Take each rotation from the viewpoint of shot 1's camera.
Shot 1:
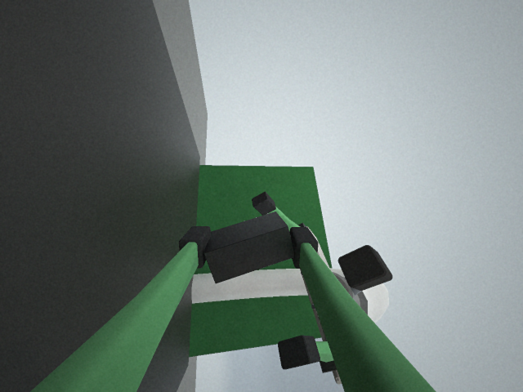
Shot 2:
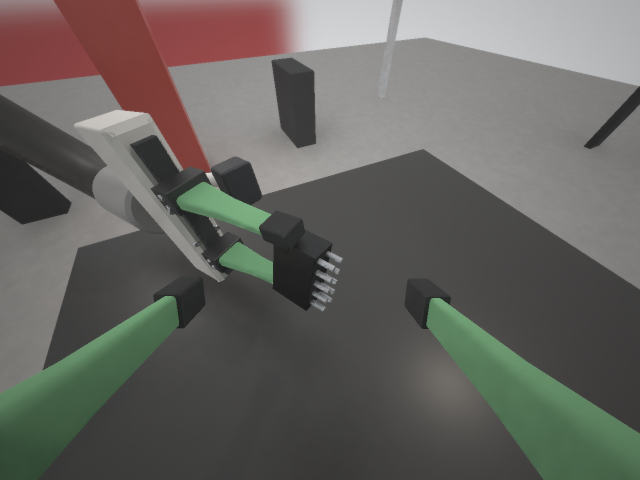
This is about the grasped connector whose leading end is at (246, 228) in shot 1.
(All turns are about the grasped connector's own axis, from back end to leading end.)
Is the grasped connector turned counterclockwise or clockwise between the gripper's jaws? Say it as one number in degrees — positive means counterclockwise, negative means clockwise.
16.6
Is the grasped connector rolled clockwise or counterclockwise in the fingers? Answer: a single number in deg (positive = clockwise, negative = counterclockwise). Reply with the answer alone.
-16.6
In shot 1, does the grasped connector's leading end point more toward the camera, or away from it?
away
